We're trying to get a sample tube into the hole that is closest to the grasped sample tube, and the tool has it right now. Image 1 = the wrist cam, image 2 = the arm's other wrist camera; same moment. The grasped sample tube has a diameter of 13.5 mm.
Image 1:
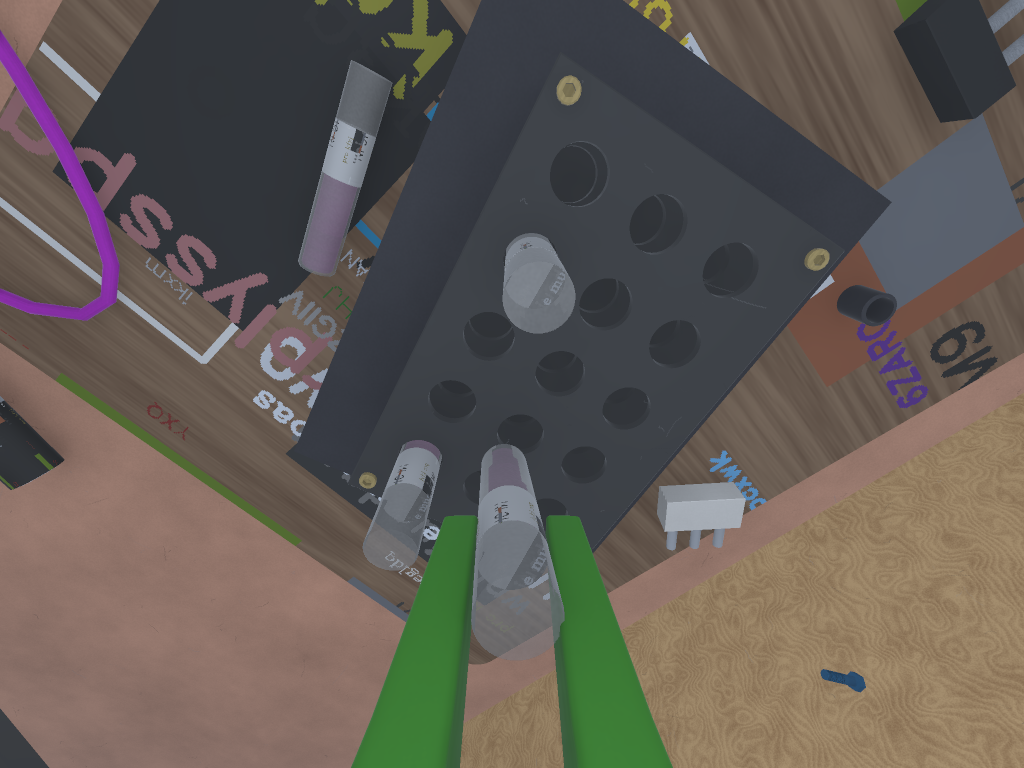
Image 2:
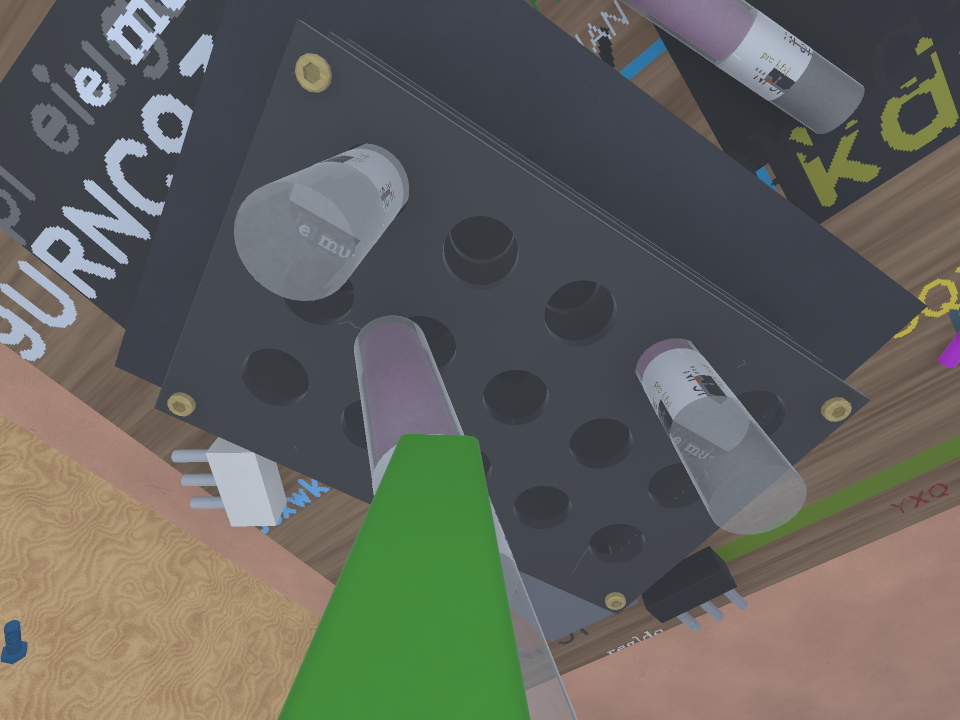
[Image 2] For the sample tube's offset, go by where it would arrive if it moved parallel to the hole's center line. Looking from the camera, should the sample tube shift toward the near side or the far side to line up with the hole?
Far side
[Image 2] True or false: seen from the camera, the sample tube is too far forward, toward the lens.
True
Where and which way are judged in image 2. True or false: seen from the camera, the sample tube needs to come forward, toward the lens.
False
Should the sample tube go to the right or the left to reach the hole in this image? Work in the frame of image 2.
The right
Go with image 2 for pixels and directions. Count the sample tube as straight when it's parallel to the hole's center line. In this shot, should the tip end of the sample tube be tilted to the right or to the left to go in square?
It should be tilted to the right.
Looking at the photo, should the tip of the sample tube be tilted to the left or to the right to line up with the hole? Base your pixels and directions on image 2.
To the right.
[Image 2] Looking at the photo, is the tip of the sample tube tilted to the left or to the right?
To the left.
